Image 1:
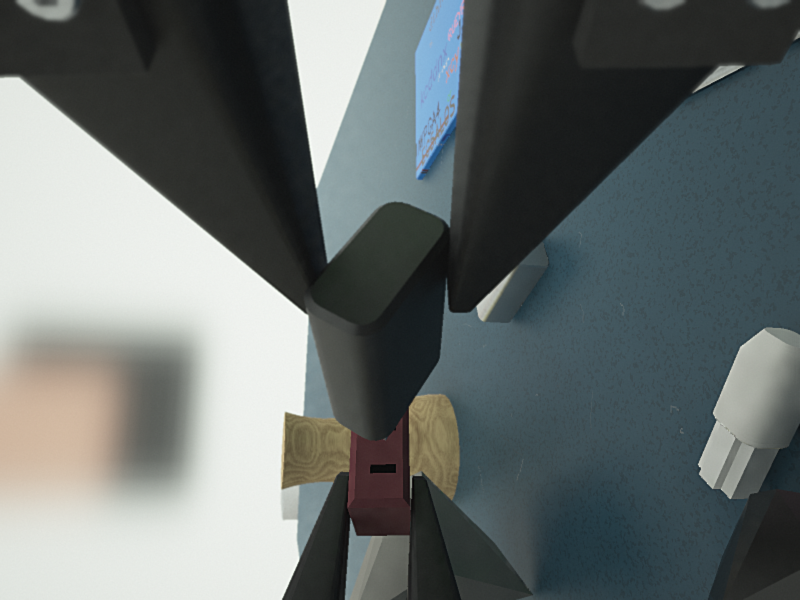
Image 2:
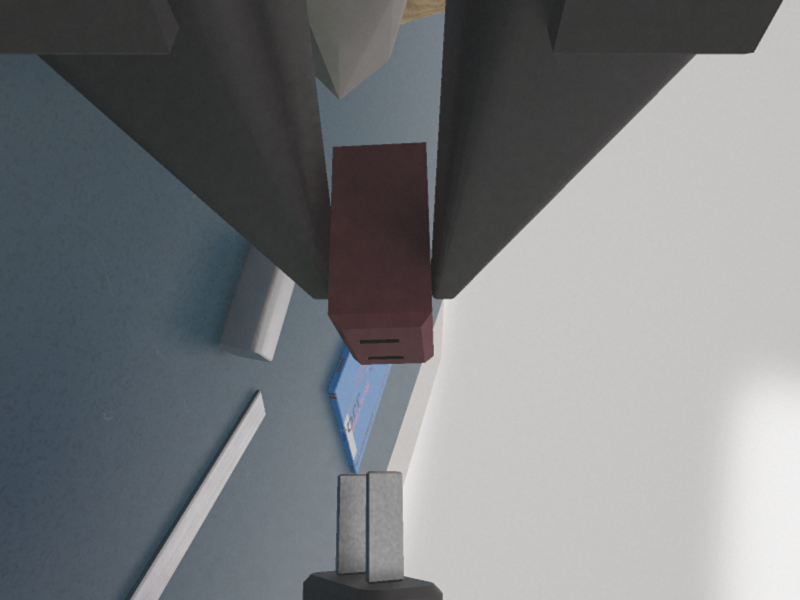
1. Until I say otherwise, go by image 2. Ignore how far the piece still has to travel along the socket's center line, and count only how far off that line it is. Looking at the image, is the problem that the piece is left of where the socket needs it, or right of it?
It's left of it.
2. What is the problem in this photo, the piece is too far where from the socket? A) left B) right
A
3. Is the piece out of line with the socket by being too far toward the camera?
No
